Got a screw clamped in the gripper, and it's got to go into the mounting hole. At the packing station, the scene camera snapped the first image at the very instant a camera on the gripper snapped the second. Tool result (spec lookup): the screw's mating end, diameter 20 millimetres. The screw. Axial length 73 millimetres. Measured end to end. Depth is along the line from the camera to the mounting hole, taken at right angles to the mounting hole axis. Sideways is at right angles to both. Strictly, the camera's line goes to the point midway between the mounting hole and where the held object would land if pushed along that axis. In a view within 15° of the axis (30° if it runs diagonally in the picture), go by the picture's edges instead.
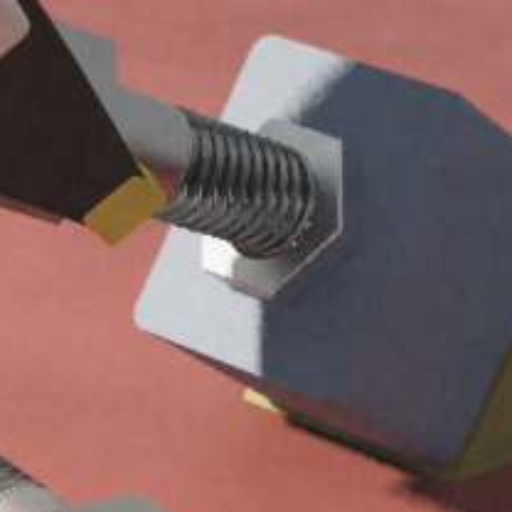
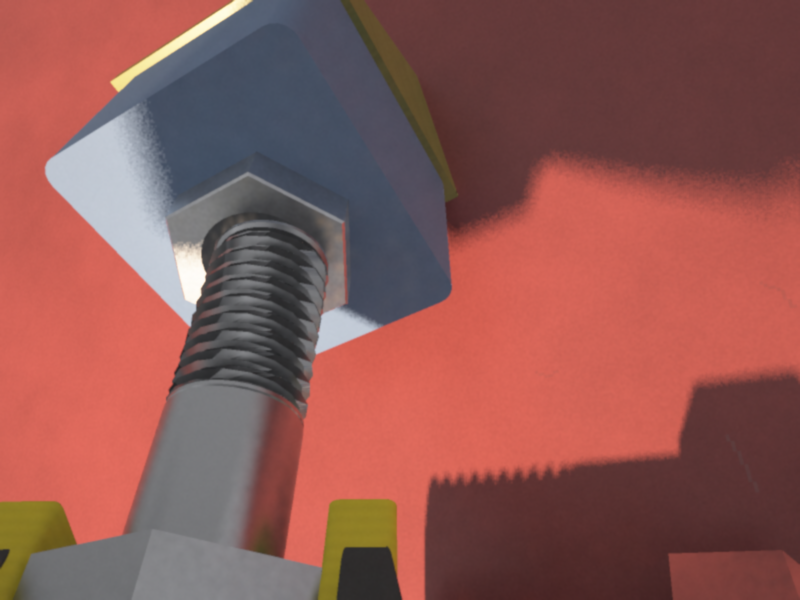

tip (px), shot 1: (279, 201)
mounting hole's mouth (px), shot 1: (269, 204)
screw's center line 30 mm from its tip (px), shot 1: (158, 159)
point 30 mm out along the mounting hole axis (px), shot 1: (172, 141)
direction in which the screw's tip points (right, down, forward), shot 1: [0.69, 0.07, 0.72]
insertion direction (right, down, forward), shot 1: [0.55, 0.18, 0.82]
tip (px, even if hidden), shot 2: (273, 259)
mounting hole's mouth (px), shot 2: (260, 263)
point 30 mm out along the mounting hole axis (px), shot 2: (220, 384)
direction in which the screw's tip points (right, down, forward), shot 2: [0.04, -0.76, 0.65]
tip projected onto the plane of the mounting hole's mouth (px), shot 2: (275, 251)
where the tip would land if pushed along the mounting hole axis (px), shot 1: (287, 206)

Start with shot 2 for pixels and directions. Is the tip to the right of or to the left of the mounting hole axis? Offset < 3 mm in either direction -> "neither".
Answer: neither

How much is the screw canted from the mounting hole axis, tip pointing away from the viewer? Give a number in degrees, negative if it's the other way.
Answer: -11

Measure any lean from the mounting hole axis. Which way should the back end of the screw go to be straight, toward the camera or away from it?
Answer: Toward the camera, by 11°.

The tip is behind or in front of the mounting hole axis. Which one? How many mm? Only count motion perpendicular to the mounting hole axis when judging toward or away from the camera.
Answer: in front, 3 mm

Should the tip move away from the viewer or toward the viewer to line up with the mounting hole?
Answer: away

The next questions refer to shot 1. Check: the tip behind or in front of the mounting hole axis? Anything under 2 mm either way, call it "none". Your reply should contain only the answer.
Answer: in front

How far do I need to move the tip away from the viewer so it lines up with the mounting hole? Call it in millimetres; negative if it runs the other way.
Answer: 4
